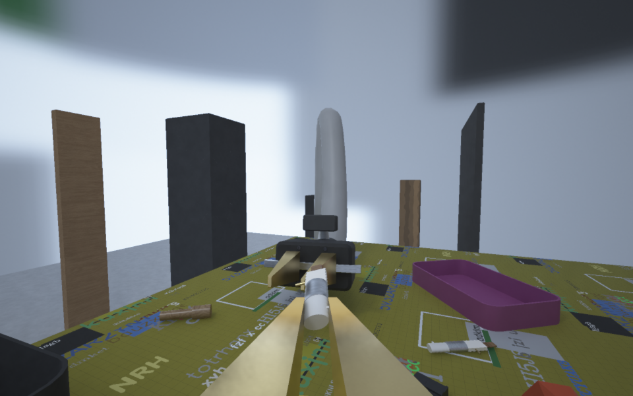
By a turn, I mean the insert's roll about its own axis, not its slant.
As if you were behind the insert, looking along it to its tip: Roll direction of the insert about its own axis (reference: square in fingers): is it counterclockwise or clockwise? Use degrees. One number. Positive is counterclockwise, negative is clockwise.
14
